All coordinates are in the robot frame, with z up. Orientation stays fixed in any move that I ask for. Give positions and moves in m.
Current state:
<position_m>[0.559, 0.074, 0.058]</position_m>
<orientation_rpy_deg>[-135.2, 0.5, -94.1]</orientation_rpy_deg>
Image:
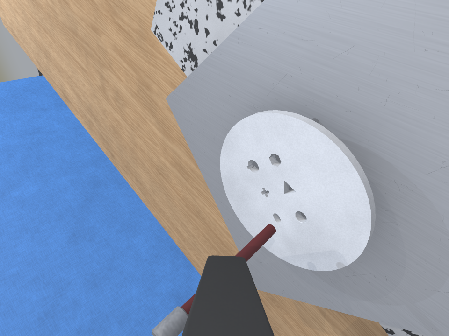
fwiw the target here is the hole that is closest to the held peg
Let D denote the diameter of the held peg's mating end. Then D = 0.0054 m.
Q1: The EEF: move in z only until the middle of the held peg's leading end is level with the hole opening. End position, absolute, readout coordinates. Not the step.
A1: [0.559, 0.074, 0.039]
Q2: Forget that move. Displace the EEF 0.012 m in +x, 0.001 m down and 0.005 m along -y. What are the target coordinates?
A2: [0.571, 0.069, 0.057]
